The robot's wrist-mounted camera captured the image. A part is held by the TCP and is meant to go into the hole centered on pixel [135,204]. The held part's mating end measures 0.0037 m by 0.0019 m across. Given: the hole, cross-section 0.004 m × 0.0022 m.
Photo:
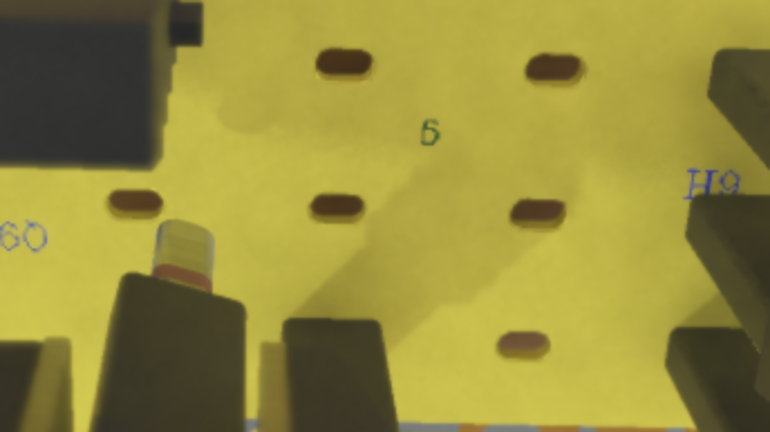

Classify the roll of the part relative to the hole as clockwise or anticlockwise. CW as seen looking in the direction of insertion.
clockwise
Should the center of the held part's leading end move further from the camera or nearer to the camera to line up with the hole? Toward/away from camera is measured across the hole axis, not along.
further
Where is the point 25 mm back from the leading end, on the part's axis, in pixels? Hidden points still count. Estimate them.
[170, 397]
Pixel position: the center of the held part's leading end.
[186, 229]
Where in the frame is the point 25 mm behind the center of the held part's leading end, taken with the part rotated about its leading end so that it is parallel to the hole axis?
[170, 397]
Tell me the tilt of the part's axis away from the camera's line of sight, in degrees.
20°
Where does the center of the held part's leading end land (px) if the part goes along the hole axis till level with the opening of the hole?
[191, 172]
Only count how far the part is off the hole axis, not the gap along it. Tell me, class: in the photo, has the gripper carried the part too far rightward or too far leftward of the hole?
It has carried it too far rightward.
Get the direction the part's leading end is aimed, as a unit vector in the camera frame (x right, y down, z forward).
[-0.02, -0.50, 0.86]
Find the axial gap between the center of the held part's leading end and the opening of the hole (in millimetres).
11.6 mm
